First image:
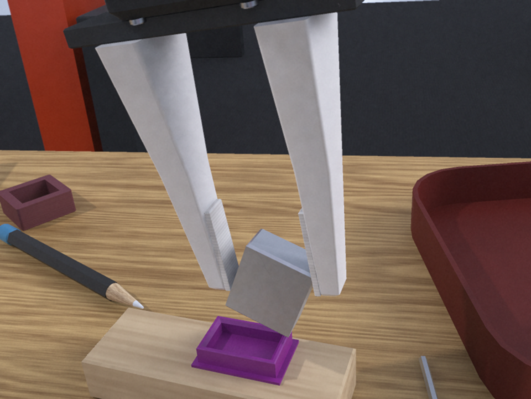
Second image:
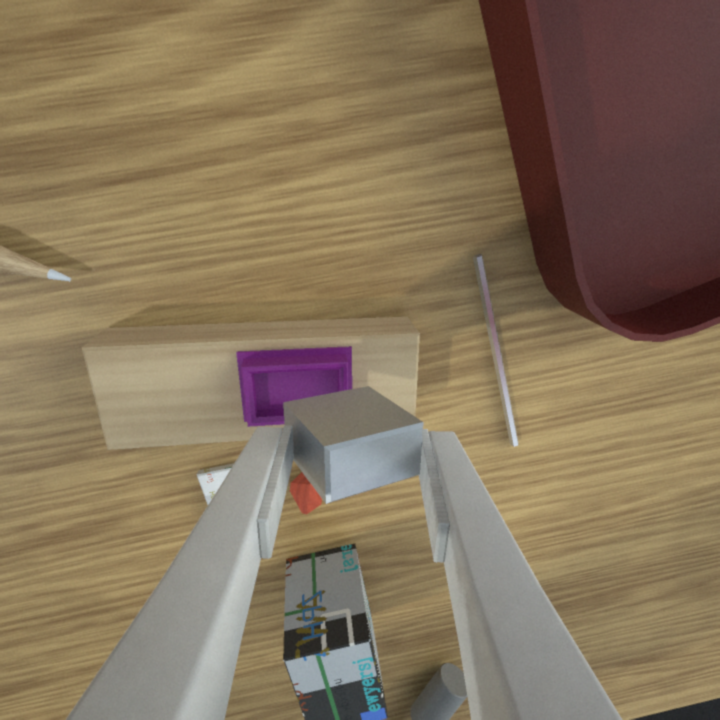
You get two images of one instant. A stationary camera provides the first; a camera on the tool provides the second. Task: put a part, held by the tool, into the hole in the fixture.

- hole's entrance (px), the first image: (244, 337)
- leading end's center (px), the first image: (262, 312)
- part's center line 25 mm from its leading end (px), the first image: (283, 258)
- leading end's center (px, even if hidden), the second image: (327, 416)
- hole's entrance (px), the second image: (297, 395)
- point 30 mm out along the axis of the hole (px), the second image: (296, 451)
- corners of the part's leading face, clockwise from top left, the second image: (285, 403), (364, 388), (364, 427), (288, 445)
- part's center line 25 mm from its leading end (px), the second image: (370, 456)
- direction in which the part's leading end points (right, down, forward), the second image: [-0.46, -0.27, 0.85]
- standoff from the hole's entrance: 13.7 mm
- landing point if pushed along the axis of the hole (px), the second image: (324, 393)
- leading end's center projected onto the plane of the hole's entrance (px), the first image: (265, 341)

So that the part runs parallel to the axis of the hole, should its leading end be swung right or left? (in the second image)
right

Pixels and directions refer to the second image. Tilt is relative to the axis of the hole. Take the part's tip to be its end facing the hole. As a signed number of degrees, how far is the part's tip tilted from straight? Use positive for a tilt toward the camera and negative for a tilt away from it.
-4.7°

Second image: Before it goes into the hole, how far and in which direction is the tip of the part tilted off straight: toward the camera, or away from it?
4.7° away from the camera

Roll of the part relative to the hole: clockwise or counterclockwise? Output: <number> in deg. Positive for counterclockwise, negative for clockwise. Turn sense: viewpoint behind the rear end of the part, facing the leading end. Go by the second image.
-1.3

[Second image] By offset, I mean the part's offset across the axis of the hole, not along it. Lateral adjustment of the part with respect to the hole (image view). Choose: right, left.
Left

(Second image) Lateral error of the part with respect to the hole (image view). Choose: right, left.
Right
